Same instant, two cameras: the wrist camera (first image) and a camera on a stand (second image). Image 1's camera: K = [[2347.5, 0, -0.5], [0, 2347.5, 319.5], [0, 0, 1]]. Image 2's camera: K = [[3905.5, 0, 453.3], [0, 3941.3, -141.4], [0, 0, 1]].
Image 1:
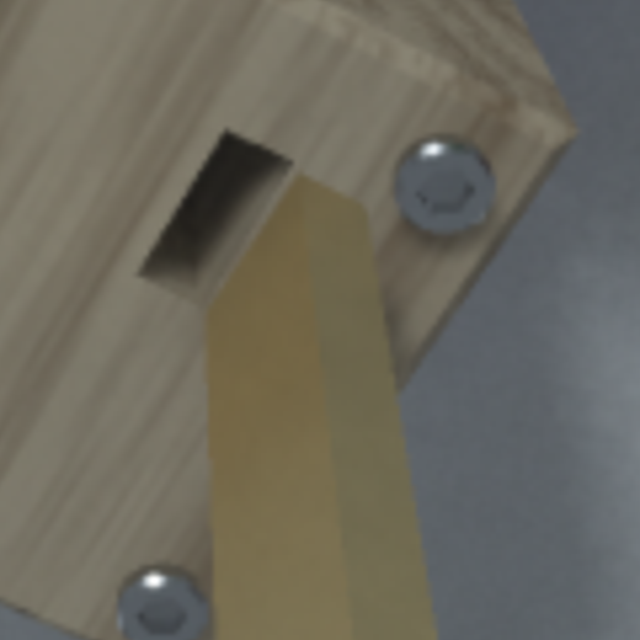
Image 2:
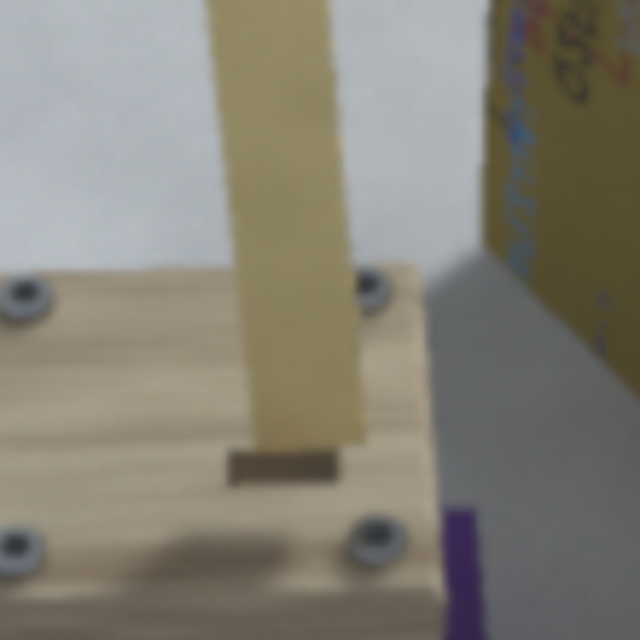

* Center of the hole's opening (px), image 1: (213, 219)
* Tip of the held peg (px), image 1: (283, 257)
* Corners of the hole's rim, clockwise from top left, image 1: (225, 128), (294, 162), (202, 307), (135, 275)
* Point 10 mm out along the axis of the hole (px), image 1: (224, 301)
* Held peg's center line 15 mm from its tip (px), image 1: (298, 414)
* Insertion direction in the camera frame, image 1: [0.03, -0.46, 0.89]
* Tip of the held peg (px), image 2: (310, 435)
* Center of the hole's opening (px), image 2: (284, 465)
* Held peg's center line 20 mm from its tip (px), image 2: (294, 272)
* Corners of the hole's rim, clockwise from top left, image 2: (227, 449), (339, 446), (341, 482), (228, 486)
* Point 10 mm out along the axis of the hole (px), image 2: (283, 387)
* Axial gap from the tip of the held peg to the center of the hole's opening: 6.6 mm
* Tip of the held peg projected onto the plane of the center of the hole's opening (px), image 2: (310, 486)
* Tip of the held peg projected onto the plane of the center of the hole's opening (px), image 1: (273, 205)
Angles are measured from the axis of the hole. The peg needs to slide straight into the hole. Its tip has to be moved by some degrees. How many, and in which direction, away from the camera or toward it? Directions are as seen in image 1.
3 degrees, away from the camera.
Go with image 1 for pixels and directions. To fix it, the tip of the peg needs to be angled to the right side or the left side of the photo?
It needs to be angled to the left side.
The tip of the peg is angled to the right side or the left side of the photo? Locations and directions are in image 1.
It is angled to the right side.
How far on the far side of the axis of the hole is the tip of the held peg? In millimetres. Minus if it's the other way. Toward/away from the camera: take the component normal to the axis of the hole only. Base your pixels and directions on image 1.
-0.3
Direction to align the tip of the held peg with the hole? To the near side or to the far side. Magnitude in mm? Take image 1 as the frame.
0.3 mm to the far side
